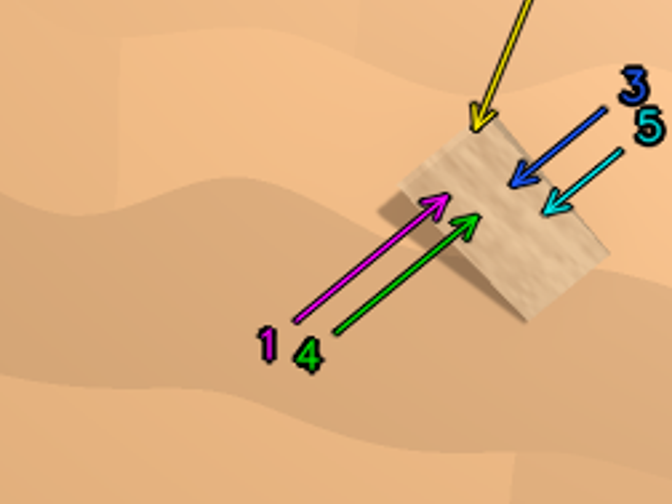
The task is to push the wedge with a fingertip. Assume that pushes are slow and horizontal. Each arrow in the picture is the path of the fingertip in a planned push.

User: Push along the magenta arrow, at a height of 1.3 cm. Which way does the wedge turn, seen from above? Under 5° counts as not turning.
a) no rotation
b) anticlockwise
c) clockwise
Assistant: c
